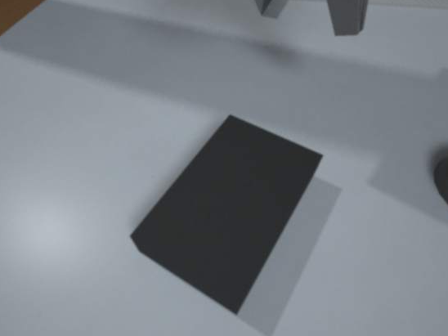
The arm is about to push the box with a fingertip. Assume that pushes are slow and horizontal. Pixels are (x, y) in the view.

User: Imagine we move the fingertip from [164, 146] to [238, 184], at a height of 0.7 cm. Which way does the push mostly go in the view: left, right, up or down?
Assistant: right

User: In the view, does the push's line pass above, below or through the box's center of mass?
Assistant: Above it

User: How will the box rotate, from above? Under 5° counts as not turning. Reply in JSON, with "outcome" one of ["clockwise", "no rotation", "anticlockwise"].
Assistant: {"outcome": "clockwise"}
